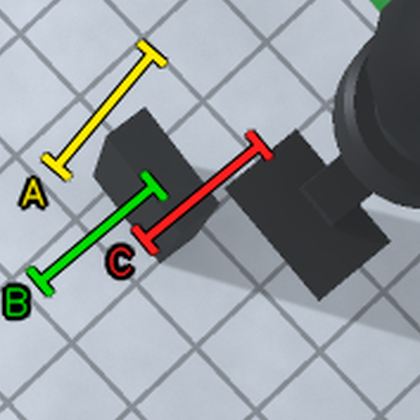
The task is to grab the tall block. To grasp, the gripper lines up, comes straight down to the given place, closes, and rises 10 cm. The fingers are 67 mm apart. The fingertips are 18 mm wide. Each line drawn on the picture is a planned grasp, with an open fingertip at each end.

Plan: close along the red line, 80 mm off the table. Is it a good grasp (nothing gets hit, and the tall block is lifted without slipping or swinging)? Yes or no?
Yes
